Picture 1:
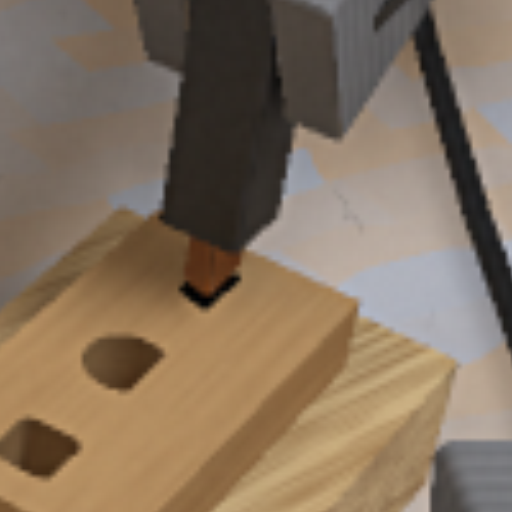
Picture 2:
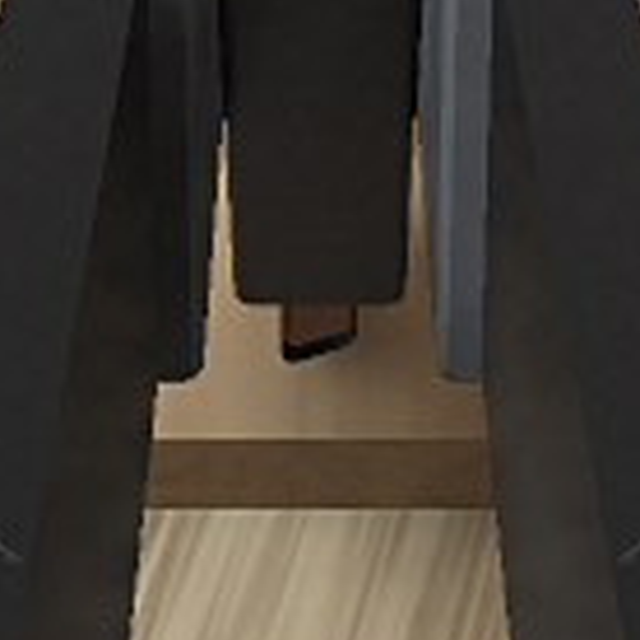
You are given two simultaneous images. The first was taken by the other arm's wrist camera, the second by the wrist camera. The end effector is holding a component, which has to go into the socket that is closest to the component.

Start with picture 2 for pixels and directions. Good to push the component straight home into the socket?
Yes. It's lined up and straight, so slide it straight in.
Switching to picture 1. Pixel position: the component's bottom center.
(209,274)
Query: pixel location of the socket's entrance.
(207,285)
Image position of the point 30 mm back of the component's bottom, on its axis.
(247,55)
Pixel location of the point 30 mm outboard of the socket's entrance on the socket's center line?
(244,69)
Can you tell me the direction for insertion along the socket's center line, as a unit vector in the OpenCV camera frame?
[-0.11, 0.74, 0.67]
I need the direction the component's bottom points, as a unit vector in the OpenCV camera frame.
[-0.11, 0.74, 0.66]
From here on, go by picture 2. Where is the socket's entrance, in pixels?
(318,302)
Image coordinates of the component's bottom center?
(319,291)
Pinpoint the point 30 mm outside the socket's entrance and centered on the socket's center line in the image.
(318,31)
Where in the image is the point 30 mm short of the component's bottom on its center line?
(319,19)
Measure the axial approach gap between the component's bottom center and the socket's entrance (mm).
1.6 mm
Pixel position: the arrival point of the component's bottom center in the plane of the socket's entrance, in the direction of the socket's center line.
(319,304)
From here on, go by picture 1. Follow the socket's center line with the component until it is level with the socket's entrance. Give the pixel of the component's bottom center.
(207,284)
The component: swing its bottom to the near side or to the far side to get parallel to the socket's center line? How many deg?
0 degrees
